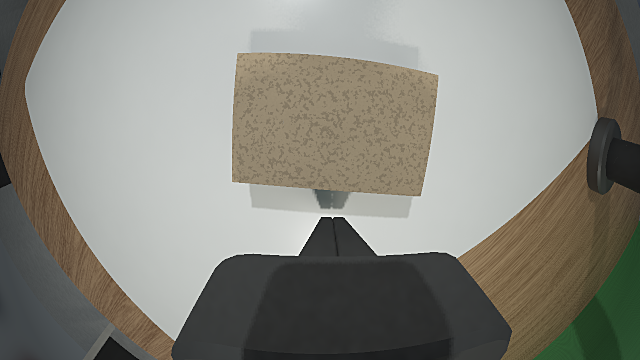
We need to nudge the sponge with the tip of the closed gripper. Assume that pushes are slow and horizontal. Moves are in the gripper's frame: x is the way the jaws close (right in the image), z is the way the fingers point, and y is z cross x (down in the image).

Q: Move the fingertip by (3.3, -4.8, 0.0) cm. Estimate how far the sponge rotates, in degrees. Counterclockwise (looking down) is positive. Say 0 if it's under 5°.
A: 27
